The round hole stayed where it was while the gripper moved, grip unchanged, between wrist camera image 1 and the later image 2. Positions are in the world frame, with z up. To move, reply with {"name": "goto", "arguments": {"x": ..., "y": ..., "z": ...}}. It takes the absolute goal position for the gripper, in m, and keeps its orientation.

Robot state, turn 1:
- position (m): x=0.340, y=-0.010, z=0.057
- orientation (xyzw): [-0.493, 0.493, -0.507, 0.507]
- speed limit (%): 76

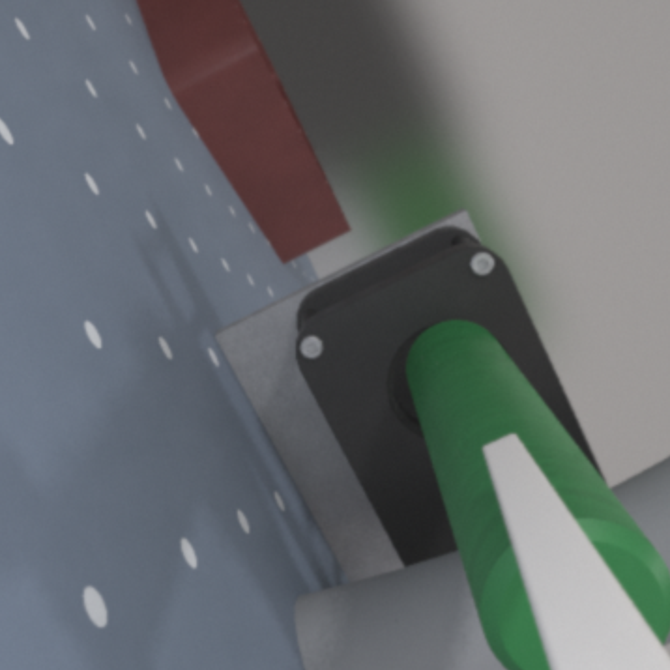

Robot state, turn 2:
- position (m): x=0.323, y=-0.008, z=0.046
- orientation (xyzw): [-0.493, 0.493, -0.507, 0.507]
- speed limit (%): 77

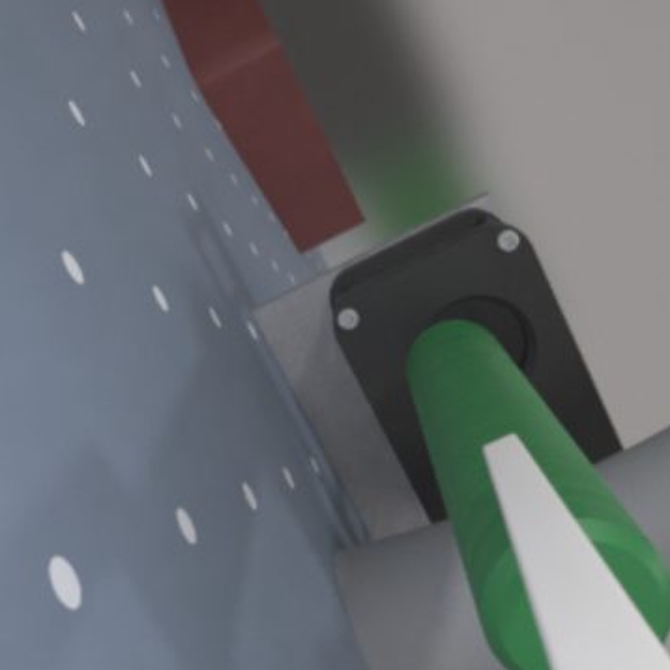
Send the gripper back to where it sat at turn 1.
{"name": "goto", "arguments": {"x": 0.340, "y": -0.010, "z": 0.057}}

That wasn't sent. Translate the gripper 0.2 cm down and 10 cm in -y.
{"name": "goto", "arguments": {"x": 0.323, "y": -0.108, "z": 0.044}}
